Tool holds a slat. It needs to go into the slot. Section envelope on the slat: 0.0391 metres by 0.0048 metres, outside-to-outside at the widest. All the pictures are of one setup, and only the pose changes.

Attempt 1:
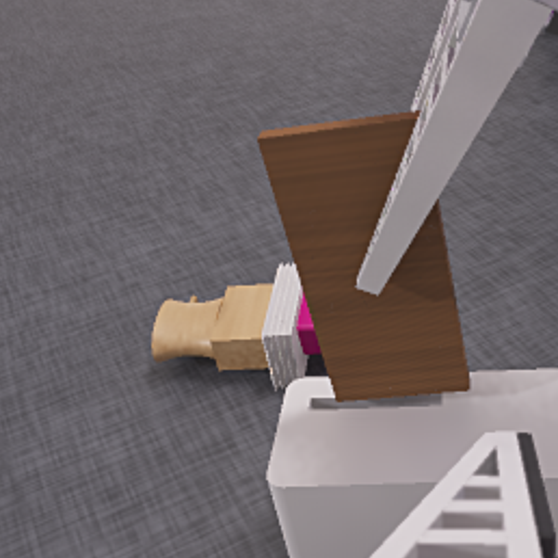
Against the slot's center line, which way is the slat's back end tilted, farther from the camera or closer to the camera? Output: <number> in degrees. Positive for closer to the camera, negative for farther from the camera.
-4

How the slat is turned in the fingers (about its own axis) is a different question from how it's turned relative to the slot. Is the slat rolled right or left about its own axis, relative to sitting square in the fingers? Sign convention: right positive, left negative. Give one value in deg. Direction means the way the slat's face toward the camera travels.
1

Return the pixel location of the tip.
[403, 391]

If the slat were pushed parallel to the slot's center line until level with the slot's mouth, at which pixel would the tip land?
[404, 402]

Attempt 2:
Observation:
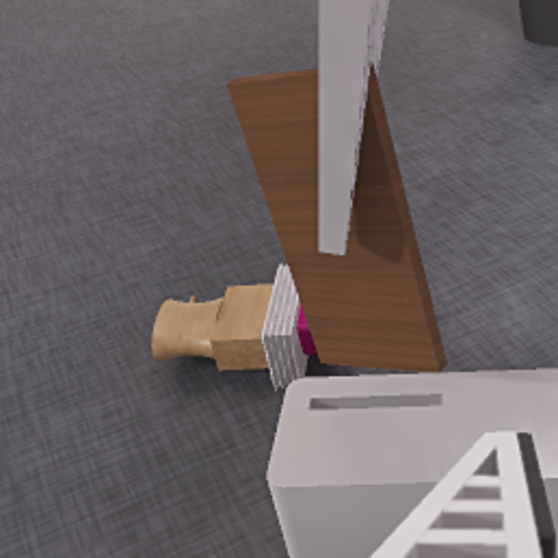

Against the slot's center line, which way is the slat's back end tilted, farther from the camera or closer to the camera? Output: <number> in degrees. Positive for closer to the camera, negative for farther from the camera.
-10

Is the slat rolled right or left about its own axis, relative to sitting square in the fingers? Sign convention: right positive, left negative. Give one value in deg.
-24

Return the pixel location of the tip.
[382, 364]

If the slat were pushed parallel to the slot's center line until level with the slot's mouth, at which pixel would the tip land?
[387, 404]

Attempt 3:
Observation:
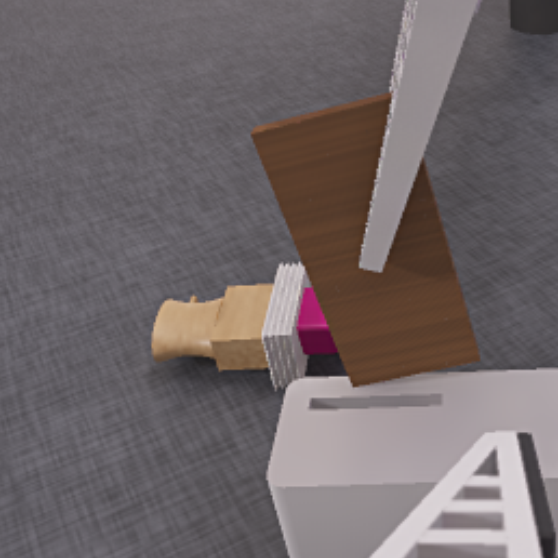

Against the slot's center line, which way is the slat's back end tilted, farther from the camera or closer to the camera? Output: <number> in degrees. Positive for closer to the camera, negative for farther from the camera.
-6

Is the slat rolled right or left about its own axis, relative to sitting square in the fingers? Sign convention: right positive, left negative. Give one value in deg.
1

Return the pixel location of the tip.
[416, 370]

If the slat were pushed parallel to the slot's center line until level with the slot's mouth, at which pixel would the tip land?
[417, 380]

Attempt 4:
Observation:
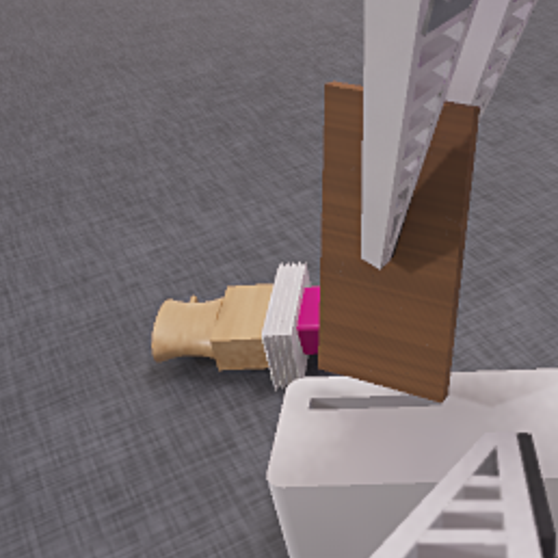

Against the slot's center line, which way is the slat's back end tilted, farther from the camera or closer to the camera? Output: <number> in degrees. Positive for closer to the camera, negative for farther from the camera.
-10

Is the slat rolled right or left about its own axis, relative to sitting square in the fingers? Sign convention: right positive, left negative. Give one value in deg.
7

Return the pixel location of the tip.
[382, 382]

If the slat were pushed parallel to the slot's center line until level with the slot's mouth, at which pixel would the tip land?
[384, 401]

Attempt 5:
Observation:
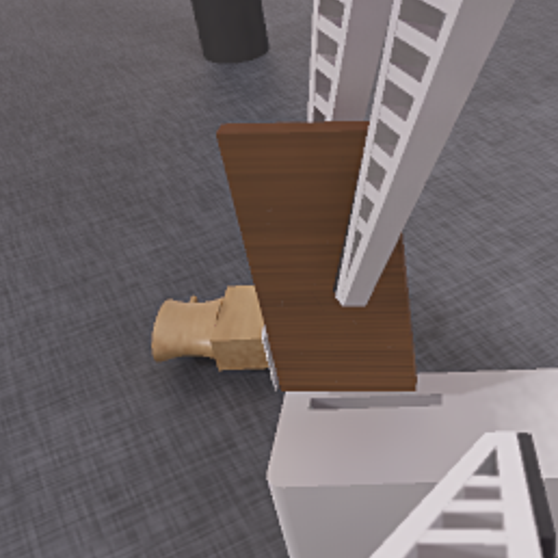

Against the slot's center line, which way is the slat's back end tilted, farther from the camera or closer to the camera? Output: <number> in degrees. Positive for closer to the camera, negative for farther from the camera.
2

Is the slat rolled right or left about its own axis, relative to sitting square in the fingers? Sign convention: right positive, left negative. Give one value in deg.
-32

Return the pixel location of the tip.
[349, 385]

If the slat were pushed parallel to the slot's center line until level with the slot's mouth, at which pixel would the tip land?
[352, 402]
